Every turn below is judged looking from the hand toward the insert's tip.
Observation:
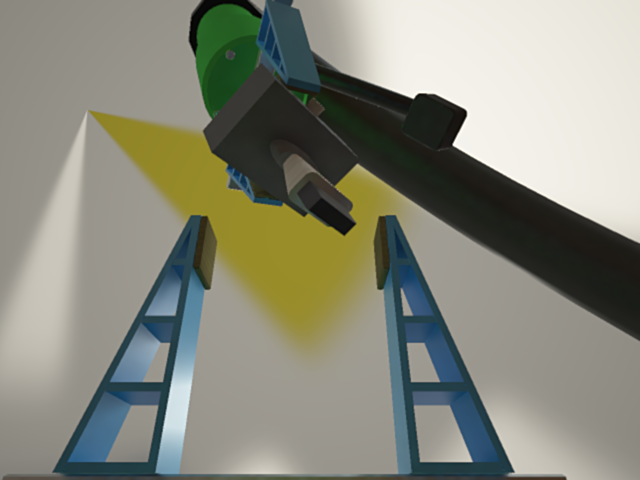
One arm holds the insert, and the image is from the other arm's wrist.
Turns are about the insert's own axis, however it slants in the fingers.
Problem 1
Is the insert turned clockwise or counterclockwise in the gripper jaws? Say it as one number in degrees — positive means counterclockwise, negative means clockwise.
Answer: 28
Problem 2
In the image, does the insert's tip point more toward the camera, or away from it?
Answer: toward
